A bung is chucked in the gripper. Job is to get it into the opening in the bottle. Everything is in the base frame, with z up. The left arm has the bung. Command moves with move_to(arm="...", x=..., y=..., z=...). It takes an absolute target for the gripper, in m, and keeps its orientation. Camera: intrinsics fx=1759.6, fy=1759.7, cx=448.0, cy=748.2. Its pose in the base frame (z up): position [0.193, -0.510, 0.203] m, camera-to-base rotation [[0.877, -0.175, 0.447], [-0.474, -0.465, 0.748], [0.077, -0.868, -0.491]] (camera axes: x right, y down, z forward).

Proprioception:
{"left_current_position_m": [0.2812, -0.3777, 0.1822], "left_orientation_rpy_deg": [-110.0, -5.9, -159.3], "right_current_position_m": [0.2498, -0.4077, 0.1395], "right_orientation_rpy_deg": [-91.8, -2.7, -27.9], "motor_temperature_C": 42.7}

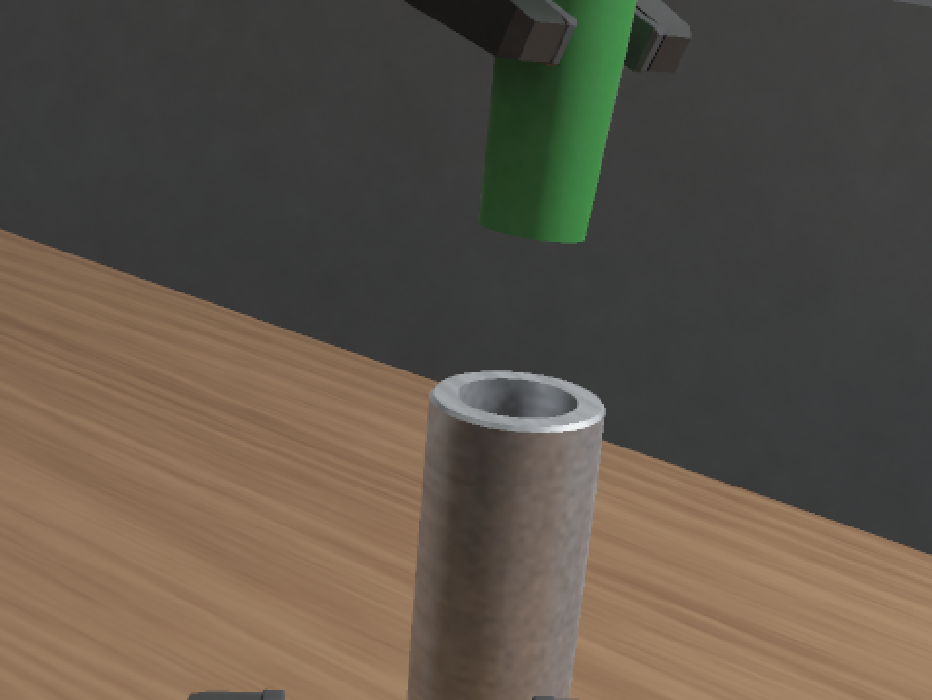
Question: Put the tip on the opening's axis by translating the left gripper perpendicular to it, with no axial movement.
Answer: move_to(arm="left", x=0.2820, y=-0.3769, z=0.1822)
